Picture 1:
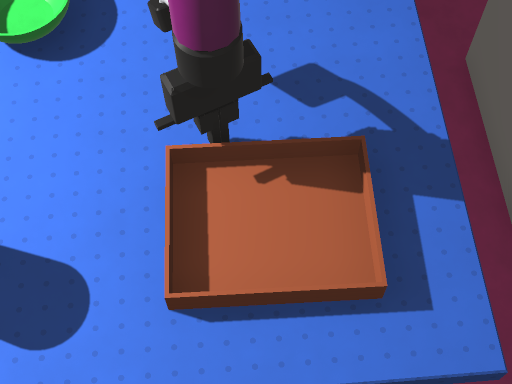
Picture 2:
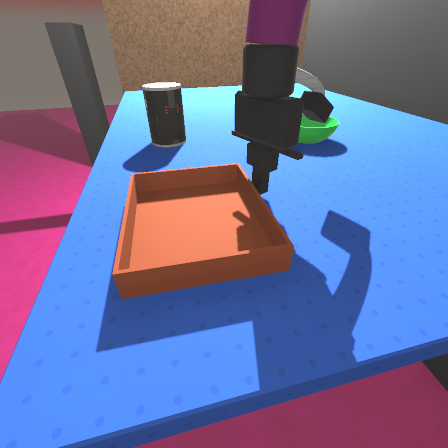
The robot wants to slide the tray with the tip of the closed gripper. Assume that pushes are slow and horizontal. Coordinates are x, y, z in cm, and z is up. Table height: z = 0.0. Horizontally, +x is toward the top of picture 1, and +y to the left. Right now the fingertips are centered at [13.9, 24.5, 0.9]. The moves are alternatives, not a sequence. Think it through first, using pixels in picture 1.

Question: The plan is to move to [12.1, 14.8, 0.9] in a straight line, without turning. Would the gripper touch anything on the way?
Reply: Path of the gripper's tip: [218, 140] to [315, 155]
Height above the table: 0.9 cm to 0.9 cm
After 2.4 cm, a finger hits the tray at [236, 142].
Answer: Yes

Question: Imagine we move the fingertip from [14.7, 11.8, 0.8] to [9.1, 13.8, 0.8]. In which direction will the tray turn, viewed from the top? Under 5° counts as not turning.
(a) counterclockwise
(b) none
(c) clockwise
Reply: Center of mass: [270, 222]
Path: [344, 134] to [327, 182]
Looking along the push, its line passes 3.9 cm left of the center of mass.
Pushing on the left turns it clockwise.
Answer: c

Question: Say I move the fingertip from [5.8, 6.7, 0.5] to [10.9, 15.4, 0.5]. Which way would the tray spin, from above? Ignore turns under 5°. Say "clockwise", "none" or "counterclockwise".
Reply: Center of mass: [270, 222]
Path: [403, 214] to [309, 168]
Looking along the push, its line passes 7.3 cm right of the center of mass.
Pushing on the right turns it counterclockwise.
Answer: counterclockwise

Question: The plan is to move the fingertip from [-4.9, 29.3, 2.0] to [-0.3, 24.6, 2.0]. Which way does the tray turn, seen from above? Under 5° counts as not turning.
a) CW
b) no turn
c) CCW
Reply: Center of mass: [270, 222]
Path: [156, 318] to [212, 268]
The line of the push goes through the center of mass.
The fingertip meets that side 49° from head-on, so it slides along it, and the force ends up left of the center of mass.
That turns it clockwise.
Answer: a

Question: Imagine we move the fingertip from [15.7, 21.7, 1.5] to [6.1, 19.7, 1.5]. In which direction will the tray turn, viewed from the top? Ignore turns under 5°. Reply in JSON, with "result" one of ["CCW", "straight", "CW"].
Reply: Center of mass: [270, 222]
Path: [246, 122] to [267, 207]
The line of the push goes through the center of mass.
That leaves almost no lever to turn it.
Answer: {"result": "straight"}
